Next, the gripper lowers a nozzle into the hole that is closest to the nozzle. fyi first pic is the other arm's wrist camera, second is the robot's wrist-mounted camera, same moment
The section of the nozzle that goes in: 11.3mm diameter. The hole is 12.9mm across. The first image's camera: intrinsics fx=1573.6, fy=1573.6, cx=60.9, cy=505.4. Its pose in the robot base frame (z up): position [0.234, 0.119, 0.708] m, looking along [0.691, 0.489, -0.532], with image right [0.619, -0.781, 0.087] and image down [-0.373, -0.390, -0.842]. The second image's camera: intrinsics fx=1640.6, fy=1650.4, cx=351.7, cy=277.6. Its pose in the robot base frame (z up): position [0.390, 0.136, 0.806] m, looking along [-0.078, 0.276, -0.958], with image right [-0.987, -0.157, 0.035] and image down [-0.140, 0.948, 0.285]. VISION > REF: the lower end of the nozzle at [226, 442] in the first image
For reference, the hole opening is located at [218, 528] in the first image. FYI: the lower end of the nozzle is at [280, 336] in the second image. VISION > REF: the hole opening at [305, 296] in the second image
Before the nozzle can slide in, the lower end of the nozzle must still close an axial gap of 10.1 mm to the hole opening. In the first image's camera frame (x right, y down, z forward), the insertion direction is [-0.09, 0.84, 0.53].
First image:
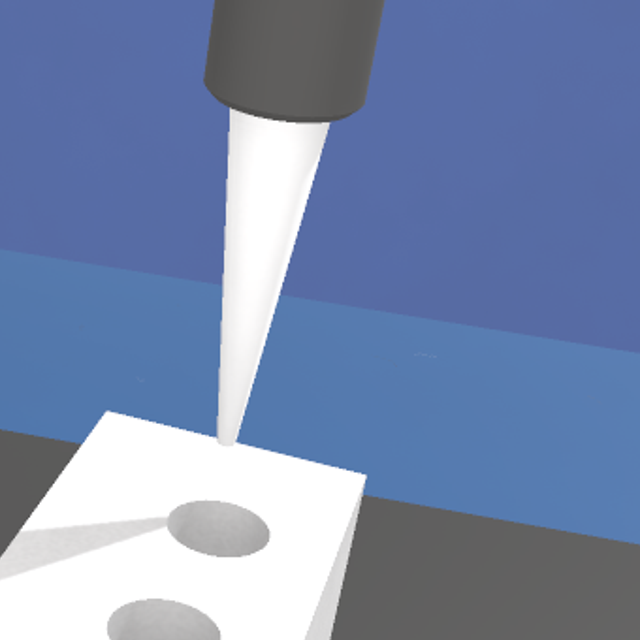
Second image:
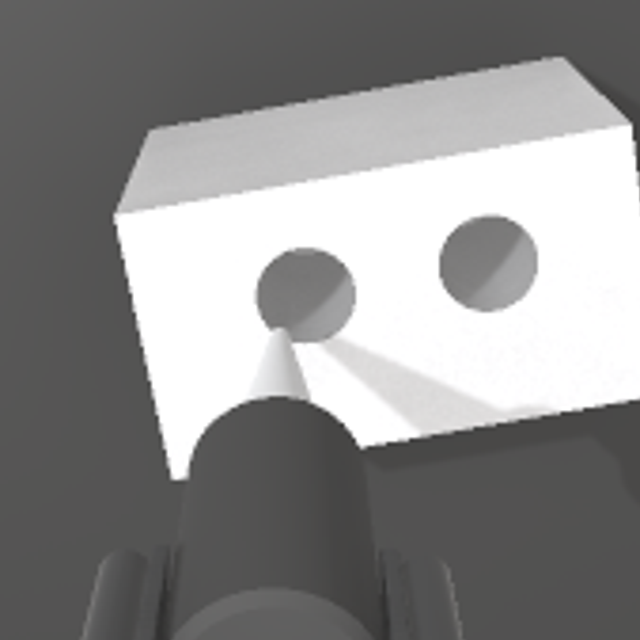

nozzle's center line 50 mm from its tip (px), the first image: [293, 31]
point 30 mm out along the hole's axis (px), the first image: [255, 307]
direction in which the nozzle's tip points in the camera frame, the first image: [-0.09, 0.84, 0.53]
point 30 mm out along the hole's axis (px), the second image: [308, 376]
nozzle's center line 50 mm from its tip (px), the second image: [276, 507]
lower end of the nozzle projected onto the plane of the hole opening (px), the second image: [280, 311]
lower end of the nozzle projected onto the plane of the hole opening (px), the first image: [214, 511]
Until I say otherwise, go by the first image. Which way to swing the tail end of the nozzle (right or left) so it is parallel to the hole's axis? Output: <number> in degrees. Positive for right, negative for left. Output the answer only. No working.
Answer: 0
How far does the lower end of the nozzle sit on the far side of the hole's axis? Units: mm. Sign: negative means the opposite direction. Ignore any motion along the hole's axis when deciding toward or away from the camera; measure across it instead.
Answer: 3.7
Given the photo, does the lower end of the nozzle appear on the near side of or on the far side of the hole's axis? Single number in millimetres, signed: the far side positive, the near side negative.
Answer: 3.7
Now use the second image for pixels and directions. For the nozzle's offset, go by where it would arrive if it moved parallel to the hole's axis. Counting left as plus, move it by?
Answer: -3.3 mm
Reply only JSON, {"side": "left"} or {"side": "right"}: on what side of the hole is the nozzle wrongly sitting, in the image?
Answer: {"side": "left"}
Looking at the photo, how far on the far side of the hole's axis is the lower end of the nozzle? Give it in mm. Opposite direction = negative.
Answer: 2.0
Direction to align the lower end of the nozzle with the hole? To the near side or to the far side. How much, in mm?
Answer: near side, 2.0 mm
